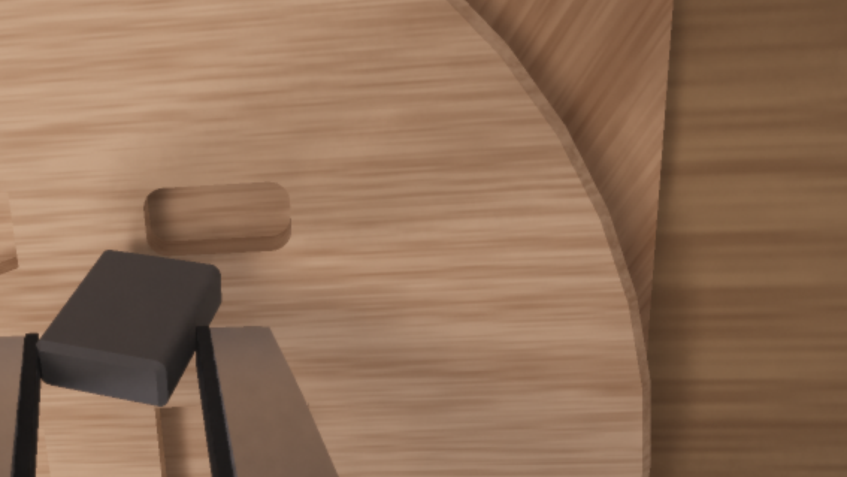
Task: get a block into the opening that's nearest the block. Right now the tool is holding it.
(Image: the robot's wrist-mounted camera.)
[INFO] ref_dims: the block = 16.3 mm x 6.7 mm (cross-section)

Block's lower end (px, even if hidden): [163, 274]
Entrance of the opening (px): [217, 219]
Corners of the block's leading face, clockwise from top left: [110, 251], [216, 266], [217, 298], [113, 282]
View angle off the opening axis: 20.4°
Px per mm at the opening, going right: 7.5
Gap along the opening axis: 6.3 mm
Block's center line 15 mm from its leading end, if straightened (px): [153, 324]
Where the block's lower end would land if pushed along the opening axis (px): [167, 256]

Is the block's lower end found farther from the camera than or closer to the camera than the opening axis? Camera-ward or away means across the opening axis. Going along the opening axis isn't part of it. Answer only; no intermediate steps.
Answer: Farther

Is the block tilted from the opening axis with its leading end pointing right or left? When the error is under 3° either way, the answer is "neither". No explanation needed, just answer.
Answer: Right

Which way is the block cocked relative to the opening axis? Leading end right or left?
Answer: Right

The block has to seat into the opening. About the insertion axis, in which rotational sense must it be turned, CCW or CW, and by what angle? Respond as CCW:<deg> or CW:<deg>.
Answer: CCW:3.9

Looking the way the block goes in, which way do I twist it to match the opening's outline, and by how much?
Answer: Counterclockwise, 3.9°

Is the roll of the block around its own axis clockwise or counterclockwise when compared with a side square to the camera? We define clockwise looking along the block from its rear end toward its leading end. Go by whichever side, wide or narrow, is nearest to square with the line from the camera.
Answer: Counterclockwise

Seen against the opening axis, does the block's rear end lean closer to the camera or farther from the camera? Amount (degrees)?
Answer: 12.8° farther

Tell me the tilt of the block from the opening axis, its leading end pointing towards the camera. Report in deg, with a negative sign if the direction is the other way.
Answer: +12.8
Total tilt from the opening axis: 18.7°
